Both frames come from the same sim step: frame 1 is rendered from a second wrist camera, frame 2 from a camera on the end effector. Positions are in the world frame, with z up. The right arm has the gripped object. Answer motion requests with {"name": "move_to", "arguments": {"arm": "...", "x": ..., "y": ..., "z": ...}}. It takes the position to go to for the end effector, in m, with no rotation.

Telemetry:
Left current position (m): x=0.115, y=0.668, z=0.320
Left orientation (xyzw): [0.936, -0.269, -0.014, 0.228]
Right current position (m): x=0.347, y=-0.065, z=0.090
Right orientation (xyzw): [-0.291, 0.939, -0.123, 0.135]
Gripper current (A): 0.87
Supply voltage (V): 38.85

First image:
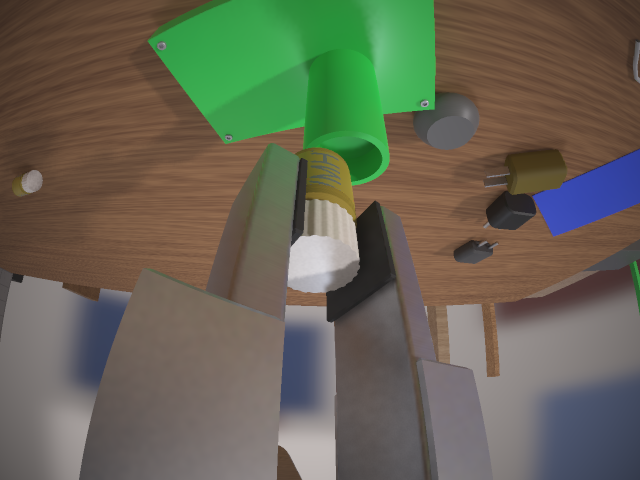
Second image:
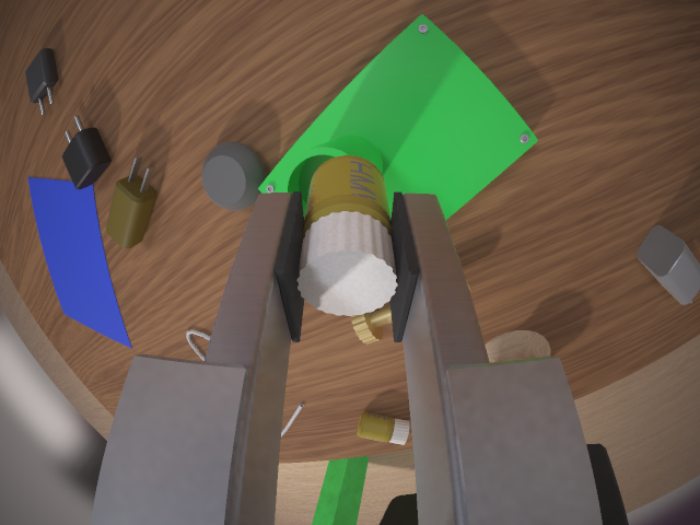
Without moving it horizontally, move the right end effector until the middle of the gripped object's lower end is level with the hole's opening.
{"name": "move_to", "arguments": {"arm": "right", "x": 0.347, "y": -0.065, "z": 0.084}}
